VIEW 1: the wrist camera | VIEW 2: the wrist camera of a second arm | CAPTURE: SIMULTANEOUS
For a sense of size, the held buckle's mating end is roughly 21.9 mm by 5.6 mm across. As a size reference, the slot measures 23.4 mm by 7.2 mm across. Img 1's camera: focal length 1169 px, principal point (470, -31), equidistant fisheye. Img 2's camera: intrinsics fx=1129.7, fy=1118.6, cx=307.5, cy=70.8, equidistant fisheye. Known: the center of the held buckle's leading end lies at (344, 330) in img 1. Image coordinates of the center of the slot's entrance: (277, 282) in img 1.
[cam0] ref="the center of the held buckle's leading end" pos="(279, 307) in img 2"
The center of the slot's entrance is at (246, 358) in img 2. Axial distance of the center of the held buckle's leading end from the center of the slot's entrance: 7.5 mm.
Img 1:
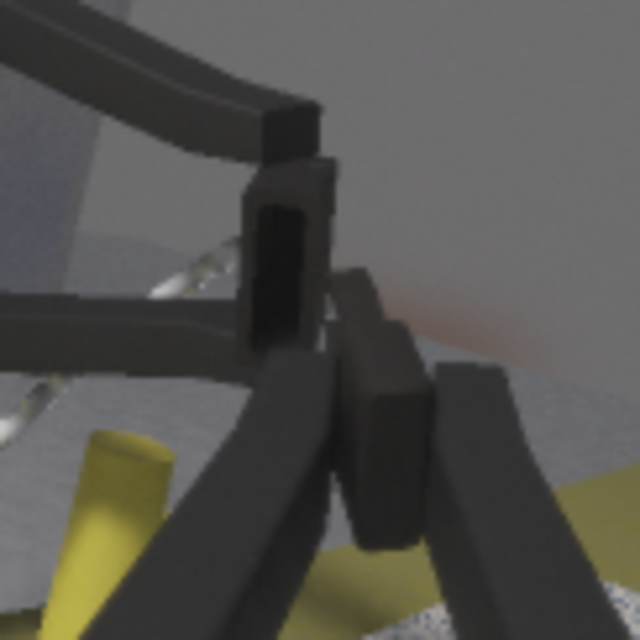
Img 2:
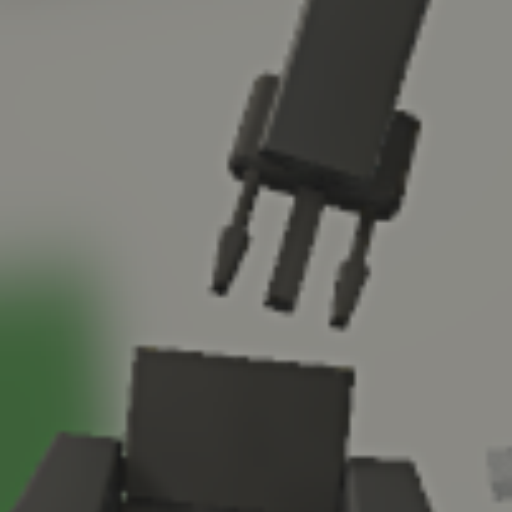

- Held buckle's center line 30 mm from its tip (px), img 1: (388, 457)
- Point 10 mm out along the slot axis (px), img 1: (267, 305)
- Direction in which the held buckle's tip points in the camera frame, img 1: [-0.27, -0.24, 0.93]
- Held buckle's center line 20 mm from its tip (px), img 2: (315, 182)
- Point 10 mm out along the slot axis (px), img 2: (253, 282)
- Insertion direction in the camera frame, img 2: [-0.10, 0.97, -0.24]
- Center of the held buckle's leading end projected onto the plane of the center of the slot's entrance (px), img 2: (273, 359)
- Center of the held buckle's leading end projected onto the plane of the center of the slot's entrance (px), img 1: (348, 312)
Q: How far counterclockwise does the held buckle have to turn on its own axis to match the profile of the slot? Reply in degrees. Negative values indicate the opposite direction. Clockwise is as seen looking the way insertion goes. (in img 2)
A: -3
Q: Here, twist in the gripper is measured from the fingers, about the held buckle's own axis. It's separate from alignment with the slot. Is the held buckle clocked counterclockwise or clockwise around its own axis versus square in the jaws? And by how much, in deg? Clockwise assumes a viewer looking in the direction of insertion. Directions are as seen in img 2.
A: Counterclockwise, 1°
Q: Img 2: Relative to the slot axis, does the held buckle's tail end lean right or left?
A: Right
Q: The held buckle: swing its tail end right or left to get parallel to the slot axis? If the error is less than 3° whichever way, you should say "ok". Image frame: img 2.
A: Left
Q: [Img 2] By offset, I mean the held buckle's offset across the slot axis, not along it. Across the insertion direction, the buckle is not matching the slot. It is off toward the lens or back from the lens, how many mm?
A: Back from the lens, 11 mm.
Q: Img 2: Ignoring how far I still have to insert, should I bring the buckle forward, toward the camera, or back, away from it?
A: I should bring it forward.
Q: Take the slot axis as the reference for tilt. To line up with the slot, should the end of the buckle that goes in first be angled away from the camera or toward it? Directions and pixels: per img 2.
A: away
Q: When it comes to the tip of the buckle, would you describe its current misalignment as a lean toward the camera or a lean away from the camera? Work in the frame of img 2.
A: Toward
